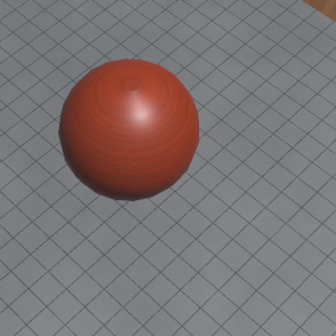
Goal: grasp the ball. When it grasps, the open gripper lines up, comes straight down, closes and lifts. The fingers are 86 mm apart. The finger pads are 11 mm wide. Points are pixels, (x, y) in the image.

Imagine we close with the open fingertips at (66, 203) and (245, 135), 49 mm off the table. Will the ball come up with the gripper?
No.
